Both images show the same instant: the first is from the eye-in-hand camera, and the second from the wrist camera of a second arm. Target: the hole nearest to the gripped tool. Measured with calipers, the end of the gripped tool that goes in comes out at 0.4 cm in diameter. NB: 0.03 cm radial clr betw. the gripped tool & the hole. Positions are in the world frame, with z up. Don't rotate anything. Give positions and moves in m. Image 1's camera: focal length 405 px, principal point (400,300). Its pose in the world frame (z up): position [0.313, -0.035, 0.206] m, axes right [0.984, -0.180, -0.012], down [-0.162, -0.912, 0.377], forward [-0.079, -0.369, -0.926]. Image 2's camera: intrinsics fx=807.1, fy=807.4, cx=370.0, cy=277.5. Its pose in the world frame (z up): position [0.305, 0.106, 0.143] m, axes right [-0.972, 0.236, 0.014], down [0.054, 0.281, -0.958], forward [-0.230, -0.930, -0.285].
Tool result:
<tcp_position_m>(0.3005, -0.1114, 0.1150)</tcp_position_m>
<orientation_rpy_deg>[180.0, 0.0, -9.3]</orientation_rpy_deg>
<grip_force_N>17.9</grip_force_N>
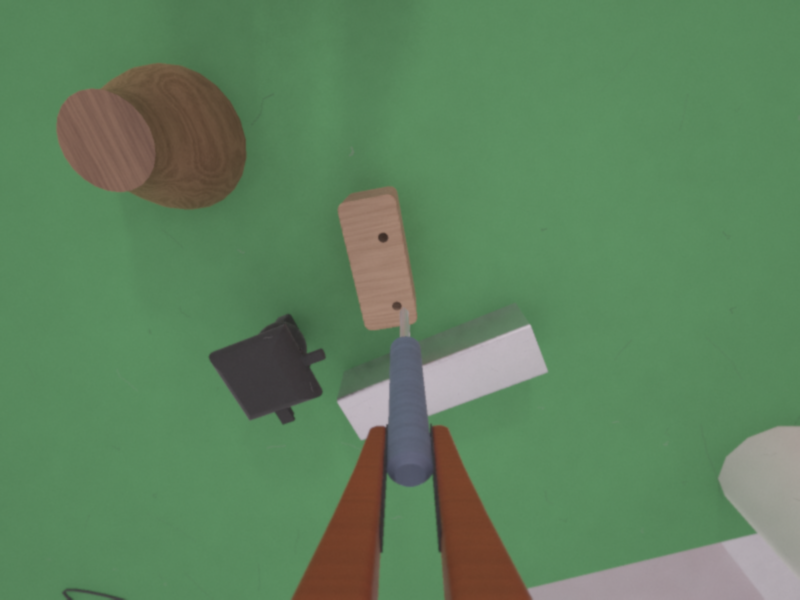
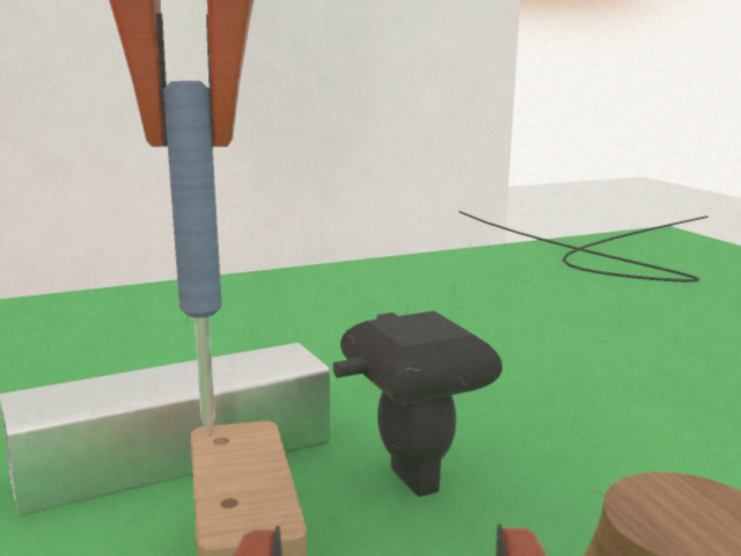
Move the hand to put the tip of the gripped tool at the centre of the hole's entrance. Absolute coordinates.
(0.2973, -0.1109, 0.1135)
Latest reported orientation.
[180.0, 0.0, -9.3]
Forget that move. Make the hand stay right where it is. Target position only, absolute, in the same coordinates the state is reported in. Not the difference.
(0.3005, -0.1114, 0.1150)
